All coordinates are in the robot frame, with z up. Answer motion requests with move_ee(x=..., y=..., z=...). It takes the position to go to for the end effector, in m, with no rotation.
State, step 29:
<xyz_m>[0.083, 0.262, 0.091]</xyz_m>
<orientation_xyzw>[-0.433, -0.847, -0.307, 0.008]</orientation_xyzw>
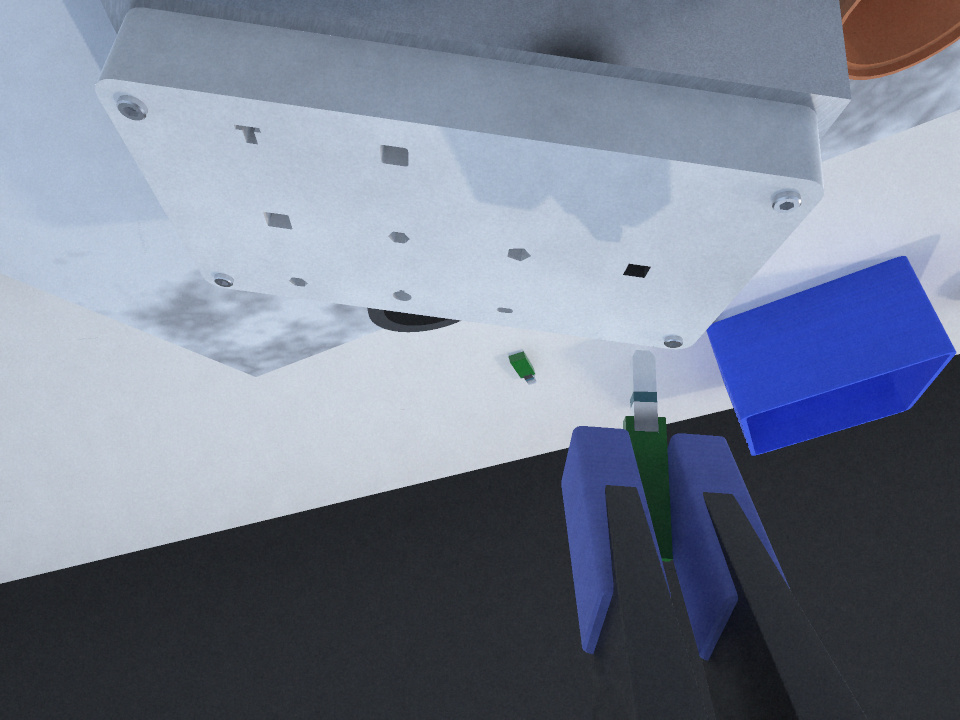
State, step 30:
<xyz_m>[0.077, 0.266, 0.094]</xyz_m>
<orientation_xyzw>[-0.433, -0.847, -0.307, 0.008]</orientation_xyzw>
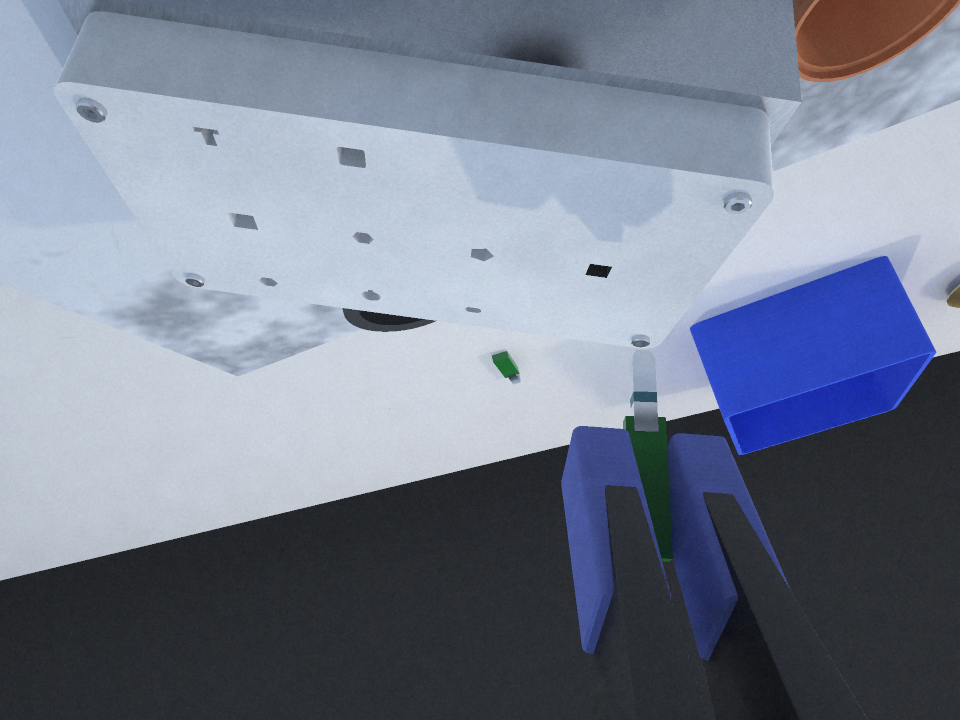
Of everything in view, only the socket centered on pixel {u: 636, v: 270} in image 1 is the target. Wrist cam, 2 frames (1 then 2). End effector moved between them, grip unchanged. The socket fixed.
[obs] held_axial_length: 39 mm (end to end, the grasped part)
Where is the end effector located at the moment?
[0.077, 0.266, 0.094]

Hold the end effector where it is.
move_ee(x=0.077, y=0.266, z=0.094)
